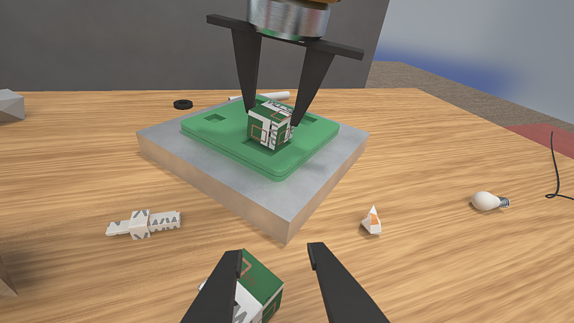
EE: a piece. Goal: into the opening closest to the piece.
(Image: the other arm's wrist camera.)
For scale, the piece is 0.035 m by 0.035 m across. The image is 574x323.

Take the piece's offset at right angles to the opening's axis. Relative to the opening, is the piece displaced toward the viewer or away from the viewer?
Away from the viewer

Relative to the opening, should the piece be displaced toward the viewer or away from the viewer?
Toward the viewer

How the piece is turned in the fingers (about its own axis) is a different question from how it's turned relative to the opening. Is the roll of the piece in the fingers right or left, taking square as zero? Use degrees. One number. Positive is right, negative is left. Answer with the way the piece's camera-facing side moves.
-18

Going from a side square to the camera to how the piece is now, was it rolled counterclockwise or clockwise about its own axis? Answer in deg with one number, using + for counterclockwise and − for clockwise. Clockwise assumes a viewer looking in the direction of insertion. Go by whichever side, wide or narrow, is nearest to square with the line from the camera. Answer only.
-31

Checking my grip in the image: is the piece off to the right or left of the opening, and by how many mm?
Right, 2.8 mm

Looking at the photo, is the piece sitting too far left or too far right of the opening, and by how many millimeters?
Too far right, 2.8 mm

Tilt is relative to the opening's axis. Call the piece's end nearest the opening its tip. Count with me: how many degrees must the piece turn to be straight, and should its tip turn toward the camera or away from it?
3 degrees, toward the camera.

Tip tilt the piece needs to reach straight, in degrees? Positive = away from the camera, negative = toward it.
-3°
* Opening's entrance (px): (266, 141)
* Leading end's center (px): (269, 137)
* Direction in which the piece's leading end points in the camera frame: [-0.17, 0.78, 0.60]
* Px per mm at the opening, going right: 0.9
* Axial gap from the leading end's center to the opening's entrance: 3.2 mm
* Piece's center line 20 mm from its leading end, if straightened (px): (271, 120)
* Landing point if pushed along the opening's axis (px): (269, 139)
